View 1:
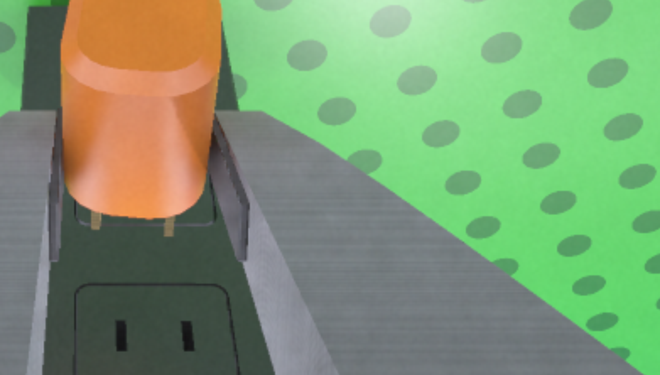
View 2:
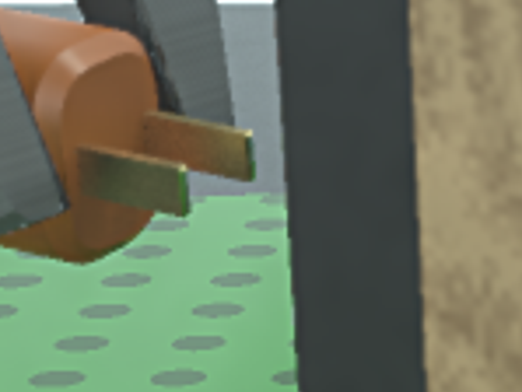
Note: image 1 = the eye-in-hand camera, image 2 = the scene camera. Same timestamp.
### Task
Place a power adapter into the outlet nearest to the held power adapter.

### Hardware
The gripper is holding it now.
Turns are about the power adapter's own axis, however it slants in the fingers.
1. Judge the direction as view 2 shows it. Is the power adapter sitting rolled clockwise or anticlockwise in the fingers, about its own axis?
Anticlockwise
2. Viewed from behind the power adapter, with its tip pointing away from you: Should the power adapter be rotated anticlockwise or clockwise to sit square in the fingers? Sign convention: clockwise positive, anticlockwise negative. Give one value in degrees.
-6.6
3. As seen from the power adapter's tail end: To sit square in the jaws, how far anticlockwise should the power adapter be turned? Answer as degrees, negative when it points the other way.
6.6
